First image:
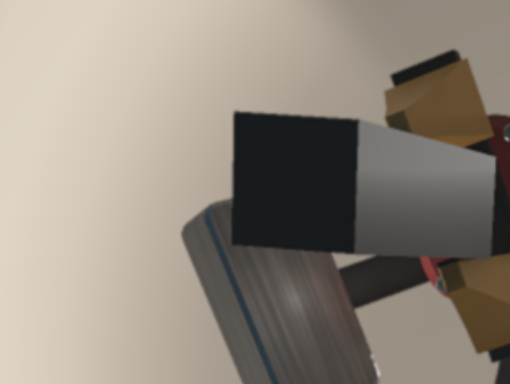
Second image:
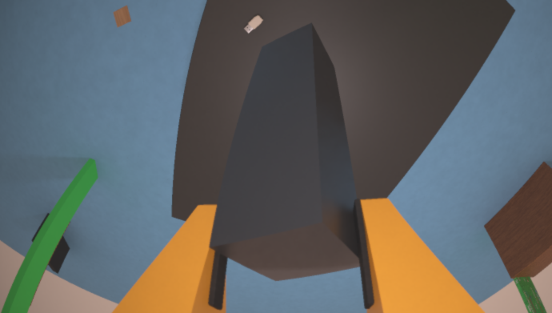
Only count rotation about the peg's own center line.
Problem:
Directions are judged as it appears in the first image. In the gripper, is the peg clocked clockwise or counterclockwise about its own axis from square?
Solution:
clockwise
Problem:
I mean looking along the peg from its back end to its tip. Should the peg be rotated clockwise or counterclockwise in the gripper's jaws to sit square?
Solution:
clockwise
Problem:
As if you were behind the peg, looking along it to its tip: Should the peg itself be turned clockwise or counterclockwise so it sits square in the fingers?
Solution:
clockwise
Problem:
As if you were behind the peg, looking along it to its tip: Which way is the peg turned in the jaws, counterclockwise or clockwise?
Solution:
counterclockwise
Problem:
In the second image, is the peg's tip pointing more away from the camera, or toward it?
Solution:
away
